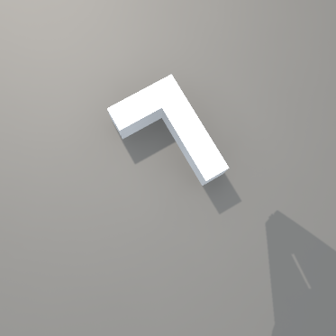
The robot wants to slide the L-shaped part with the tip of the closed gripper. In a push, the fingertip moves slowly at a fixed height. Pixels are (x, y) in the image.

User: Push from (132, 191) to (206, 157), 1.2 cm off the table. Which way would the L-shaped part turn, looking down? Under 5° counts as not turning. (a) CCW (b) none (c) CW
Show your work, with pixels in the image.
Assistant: In the image, it goes mostly right.
The center of mass is at (171, 125).
The push's line passes below the center of mass.
Pushing right, below the center of mass, turns it counterclockwise.
Answer: a
